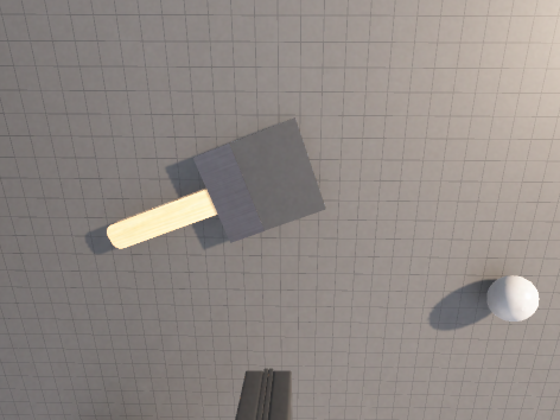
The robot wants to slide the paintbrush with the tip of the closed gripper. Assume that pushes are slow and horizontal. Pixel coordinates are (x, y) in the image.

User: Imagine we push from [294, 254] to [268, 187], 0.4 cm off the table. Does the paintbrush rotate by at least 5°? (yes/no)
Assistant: yes
